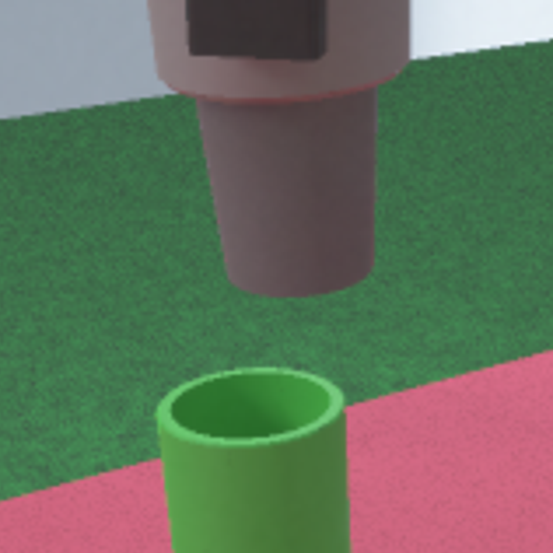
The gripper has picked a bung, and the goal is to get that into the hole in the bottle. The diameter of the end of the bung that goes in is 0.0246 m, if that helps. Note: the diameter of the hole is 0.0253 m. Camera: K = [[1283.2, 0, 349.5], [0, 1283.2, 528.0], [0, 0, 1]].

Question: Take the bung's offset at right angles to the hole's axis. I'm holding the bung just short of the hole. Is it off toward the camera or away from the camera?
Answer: It's off toward the camera.
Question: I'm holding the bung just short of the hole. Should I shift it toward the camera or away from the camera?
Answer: I should shift it away from the camera.
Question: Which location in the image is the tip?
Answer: [300, 267]
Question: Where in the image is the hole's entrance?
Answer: [250, 403]
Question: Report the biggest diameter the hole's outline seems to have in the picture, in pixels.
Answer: 160 px
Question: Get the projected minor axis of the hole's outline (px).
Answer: 65 px
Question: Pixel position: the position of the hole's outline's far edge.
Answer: [250, 372]
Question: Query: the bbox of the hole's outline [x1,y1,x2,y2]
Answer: [170, 372, 330, 438]
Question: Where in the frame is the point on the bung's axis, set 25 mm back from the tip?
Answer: [286, 95]
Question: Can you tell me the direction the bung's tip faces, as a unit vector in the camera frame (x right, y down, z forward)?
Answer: [0.05, 0.83, 0.56]
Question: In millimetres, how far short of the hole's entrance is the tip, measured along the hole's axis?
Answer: 22.3 mm
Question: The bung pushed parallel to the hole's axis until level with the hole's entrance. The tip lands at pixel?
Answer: [308, 405]
